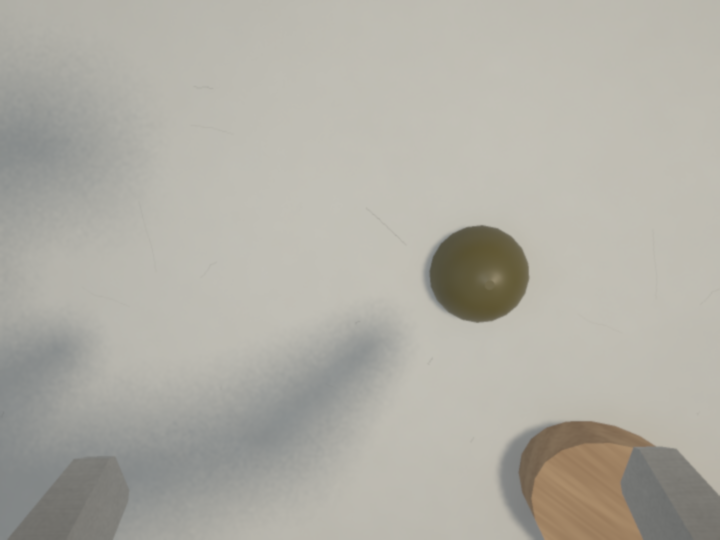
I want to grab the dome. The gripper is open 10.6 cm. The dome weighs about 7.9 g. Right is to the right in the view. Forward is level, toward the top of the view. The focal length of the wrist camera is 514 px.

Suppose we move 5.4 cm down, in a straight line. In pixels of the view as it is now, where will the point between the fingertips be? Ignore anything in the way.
[370, 369]

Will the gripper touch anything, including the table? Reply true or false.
false
